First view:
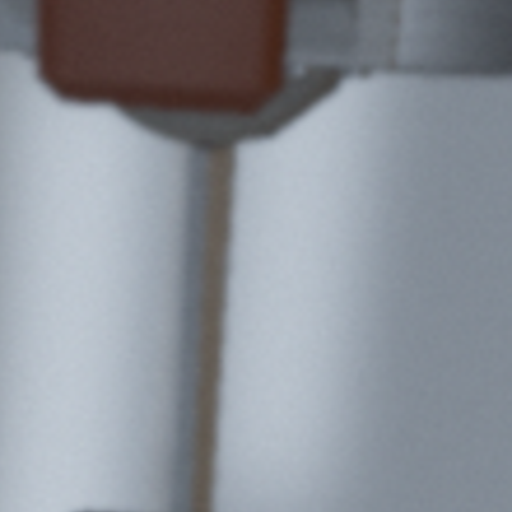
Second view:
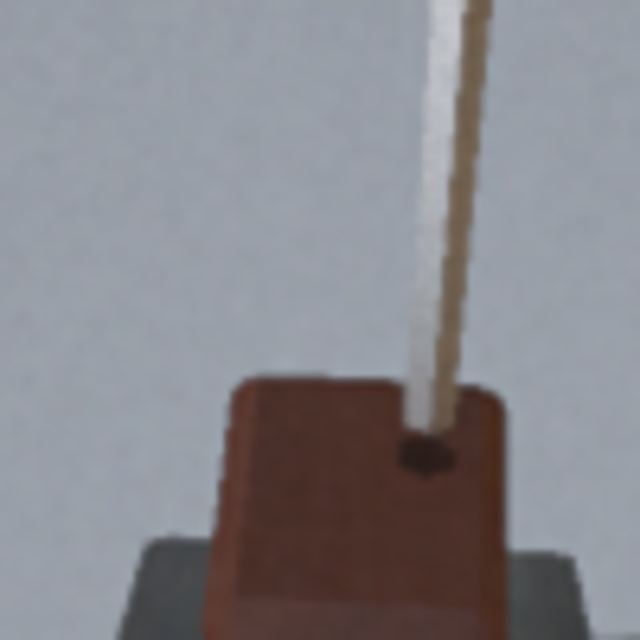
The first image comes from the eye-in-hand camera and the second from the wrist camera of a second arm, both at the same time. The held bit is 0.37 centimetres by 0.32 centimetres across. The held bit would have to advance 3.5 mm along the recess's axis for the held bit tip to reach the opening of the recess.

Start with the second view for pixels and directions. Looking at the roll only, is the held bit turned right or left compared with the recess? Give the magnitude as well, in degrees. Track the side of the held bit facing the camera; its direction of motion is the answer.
Hard to tell from this view: probably between 22° left and 16° right. I'd look again from closer, or from another side.
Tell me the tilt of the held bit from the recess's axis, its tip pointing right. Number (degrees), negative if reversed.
0
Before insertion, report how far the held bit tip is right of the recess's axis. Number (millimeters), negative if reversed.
0
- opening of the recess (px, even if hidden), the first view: (211, 102)
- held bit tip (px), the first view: (209, 145)
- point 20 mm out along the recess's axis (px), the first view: (198, 337)
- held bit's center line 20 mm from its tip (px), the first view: (197, 374)
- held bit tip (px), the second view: (429, 416)
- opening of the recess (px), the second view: (426, 454)
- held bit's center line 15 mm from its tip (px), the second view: (443, 237)
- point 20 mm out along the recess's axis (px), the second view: (443, 217)
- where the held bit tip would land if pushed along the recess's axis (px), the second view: (426, 454)
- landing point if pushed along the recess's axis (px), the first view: (211, 102)
